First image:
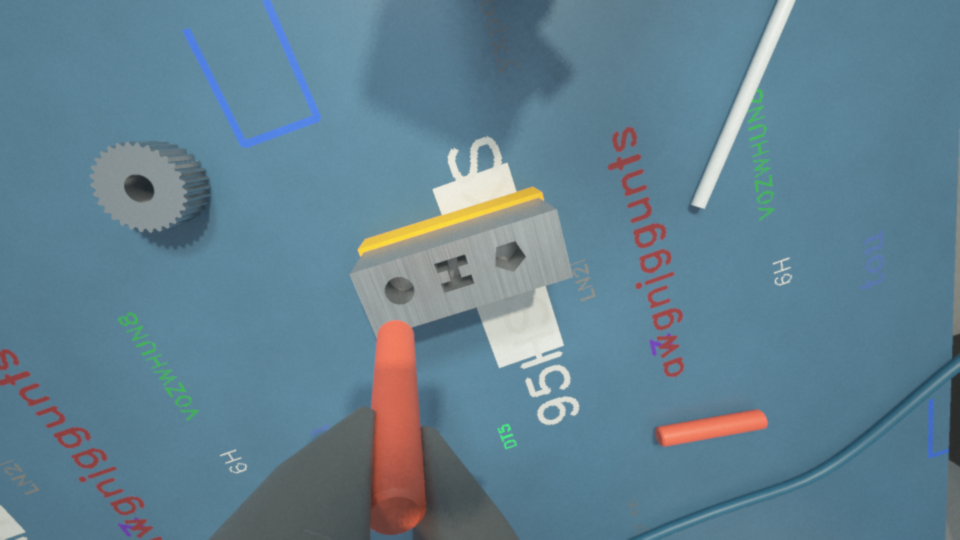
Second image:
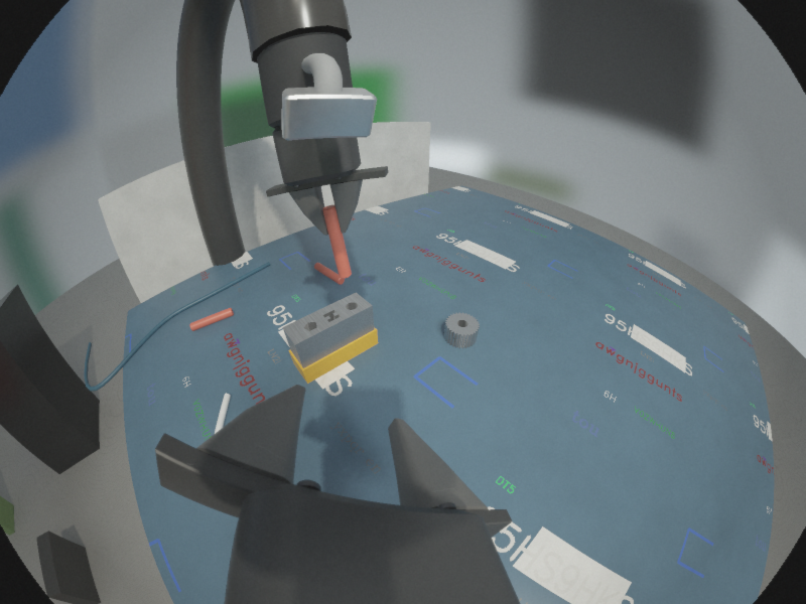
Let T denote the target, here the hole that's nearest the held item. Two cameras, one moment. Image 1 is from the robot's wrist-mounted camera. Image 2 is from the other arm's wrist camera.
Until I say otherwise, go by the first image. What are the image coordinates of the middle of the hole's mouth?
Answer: [399, 290]

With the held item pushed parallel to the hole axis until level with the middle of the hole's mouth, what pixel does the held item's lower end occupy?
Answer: [404, 296]

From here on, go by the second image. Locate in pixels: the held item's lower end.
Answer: [345, 275]

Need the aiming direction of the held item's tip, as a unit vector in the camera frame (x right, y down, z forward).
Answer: [0.10, 0.79, 0.61]

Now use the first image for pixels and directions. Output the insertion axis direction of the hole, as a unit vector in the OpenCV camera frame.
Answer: [-0.09, -0.30, 0.95]

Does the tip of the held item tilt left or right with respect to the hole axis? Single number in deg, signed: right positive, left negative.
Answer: -6

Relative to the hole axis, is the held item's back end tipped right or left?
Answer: right

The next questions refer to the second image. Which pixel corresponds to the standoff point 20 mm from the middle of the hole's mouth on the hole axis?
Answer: [349, 289]

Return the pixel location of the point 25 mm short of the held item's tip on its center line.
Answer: [339, 251]

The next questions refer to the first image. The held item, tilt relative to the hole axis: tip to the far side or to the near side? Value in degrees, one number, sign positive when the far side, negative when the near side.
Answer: -2

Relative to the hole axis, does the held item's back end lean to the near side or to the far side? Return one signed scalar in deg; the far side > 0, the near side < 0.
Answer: 2

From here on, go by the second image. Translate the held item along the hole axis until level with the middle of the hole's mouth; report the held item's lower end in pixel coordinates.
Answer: [349, 305]

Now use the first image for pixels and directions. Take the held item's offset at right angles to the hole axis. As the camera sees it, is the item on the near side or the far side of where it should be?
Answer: the far side

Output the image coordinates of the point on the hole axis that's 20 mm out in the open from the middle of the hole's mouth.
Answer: [394, 310]

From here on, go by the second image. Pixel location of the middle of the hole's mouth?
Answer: [351, 306]

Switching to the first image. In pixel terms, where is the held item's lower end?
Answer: [395, 334]

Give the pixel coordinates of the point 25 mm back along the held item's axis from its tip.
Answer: [395, 380]
